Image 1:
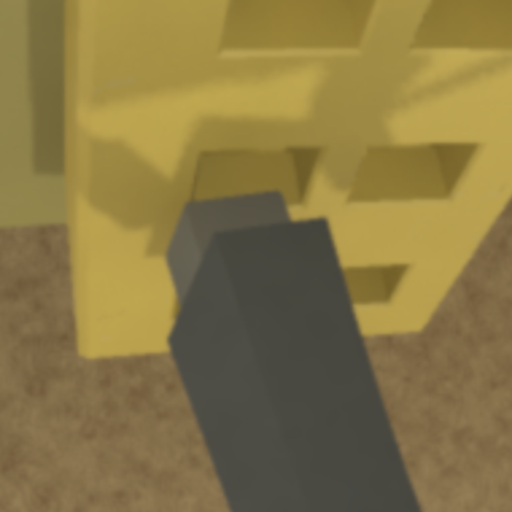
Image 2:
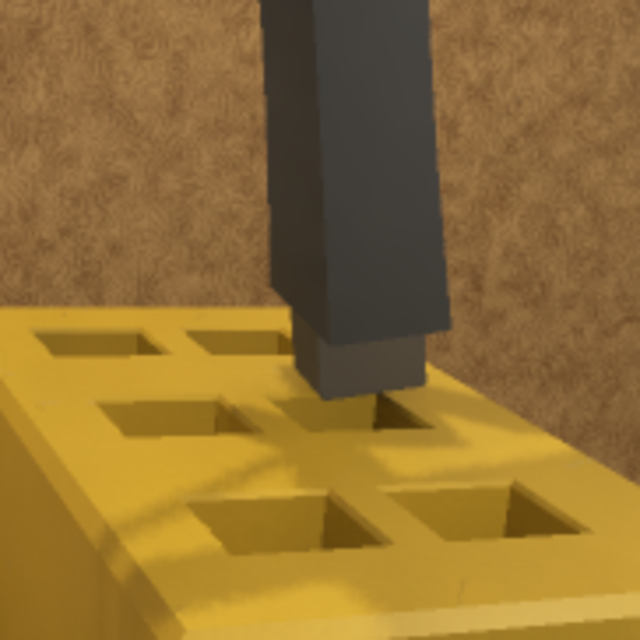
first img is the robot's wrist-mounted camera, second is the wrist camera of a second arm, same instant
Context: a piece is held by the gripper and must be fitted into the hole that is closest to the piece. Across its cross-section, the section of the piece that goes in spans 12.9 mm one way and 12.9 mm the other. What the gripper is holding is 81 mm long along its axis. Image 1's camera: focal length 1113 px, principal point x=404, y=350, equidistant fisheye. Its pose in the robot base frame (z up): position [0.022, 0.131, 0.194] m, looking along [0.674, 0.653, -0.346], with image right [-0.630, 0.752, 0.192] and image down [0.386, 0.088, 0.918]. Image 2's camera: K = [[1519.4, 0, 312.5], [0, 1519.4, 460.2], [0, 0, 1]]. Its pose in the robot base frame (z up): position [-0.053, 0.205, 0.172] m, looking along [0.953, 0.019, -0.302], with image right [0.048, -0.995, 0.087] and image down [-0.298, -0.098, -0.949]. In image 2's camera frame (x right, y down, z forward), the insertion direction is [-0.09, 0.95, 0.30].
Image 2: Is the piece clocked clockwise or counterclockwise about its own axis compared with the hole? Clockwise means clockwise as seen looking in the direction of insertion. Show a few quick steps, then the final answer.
Across its tip, its midline runs from x=310, y=385 to x=407, y=372
Matched to the hole, that would run from x=312, y=387 to x=404, y=370
So it's rolled about 7° clockwise
So: Clockwise
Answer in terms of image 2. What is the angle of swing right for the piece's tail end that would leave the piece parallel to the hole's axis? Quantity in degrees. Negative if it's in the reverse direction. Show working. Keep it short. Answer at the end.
Tip at x=359, y=378
30 mm back along its center line: x=345, y=128
If it were straight, that would be at x=384, y=127
The difference has a component of 37.8 px left
At about 8.73 px/mm, that's 37.8 / 8.73 = 4.3 mm
Its tail end leans asin(4.3 / 30) = 8° that way, so its tip points right
So: +8
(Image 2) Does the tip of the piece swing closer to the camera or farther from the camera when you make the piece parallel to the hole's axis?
Closer
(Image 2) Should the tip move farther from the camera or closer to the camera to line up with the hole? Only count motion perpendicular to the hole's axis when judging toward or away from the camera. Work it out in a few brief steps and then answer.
Image 2: tip at x=359, y=378, hole at x=345, y=410
Image 1: tip at x=220, y=221, hole at x=255, y=182
Let g be the gap along the axis, d the offset away from image 2's camera, and s the offset to the right in image 2
s ≈ 1.2 mm
In image 2 it looks 3.9 mm out along the axis: 0.96 g + 0.27 d = 3.9
In image 1 it looks -5.2 mm across the axis (right is positive): -0.61 d - 0.79 s = -5.2
Solving: g = 2.1 mm, d = 7.0 mm
So: Closer
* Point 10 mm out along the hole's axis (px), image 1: x=266, y=252
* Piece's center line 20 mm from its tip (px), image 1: x=267, y=361
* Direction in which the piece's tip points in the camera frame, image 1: [-0.34, -0.89, 0.29]
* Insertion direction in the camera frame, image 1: [-0.19, -0.92, 0.35]
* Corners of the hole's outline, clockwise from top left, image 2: x=265, y=394, x=376, y=391, x=429, y=426, x=311, y=430
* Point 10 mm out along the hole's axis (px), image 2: x=353, y=326
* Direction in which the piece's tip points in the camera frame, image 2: [0.06, 0.93, 0.36]
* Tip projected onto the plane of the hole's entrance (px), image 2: x=357, y=396
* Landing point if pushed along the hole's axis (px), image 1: x=218, y=207
